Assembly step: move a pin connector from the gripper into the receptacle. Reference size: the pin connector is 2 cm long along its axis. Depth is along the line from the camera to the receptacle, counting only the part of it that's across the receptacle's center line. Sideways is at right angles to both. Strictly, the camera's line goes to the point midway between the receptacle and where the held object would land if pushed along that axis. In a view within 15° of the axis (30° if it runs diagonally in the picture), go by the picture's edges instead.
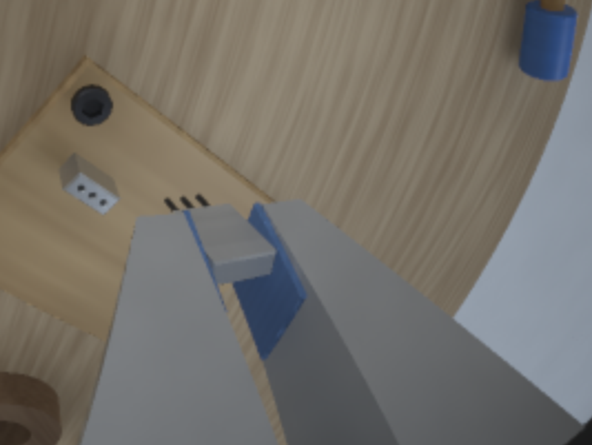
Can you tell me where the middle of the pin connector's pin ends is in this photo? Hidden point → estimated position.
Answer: (182, 198)

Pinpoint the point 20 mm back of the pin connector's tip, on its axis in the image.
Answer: (243, 268)

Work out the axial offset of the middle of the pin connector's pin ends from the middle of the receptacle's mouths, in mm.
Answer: 11 mm

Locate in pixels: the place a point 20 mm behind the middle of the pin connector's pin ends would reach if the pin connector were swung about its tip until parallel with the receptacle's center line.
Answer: (229, 286)

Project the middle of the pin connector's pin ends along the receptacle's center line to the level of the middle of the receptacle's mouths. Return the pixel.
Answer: (164, 164)

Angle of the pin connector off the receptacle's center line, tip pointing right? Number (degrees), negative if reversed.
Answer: -6

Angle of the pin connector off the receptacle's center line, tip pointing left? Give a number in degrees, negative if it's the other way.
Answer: 6

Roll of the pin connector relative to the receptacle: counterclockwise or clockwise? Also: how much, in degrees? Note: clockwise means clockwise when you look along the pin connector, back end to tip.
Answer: counterclockwise, 38°

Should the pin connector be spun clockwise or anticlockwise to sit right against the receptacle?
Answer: clockwise

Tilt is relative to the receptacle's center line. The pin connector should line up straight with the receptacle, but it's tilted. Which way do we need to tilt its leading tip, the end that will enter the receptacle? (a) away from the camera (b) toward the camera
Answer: b

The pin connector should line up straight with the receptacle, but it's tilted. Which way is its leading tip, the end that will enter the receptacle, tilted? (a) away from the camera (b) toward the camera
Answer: a

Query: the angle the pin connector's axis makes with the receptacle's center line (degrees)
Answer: 8°
